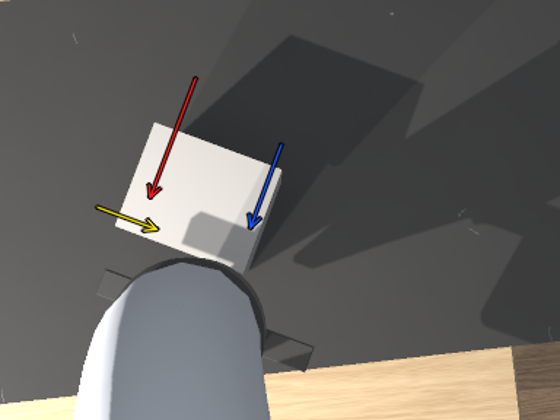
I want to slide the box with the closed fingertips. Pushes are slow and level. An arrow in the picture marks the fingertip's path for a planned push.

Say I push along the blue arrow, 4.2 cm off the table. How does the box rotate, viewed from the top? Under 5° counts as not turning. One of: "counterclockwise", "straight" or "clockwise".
clockwise
